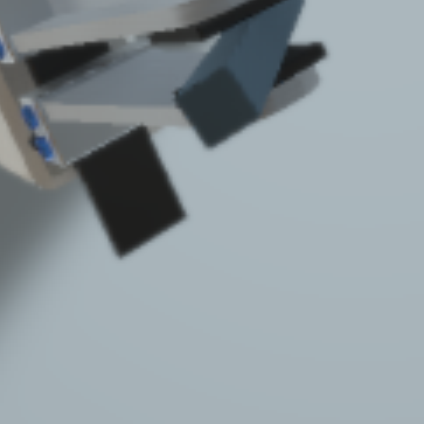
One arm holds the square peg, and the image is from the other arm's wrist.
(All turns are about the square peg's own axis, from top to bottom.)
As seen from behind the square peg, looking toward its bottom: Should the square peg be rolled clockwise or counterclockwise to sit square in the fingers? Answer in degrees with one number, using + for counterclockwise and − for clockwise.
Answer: 10
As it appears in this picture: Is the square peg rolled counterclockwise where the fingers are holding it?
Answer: Yes
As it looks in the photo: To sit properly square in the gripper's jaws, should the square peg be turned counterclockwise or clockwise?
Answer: Clockwise
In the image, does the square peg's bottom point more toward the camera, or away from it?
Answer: Toward
